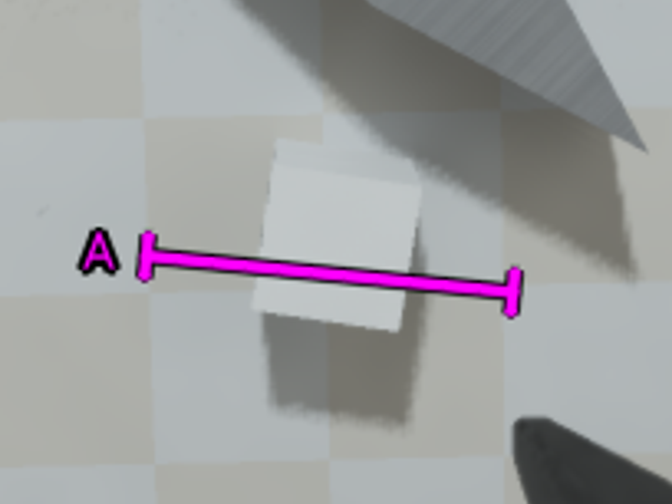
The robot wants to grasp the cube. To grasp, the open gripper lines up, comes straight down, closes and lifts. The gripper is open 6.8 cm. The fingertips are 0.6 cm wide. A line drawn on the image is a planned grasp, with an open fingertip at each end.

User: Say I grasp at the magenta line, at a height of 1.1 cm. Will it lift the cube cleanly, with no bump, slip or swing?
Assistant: Yes.
